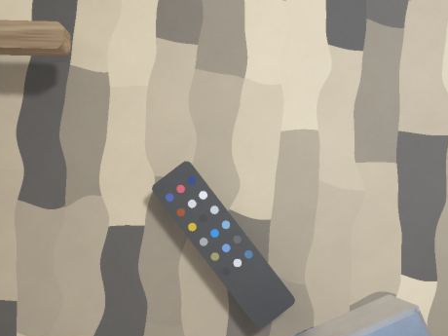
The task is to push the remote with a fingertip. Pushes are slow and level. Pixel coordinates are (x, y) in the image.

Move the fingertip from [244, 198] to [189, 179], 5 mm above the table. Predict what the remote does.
It slides, and turns counterclockwise by about 15° (seen from above).
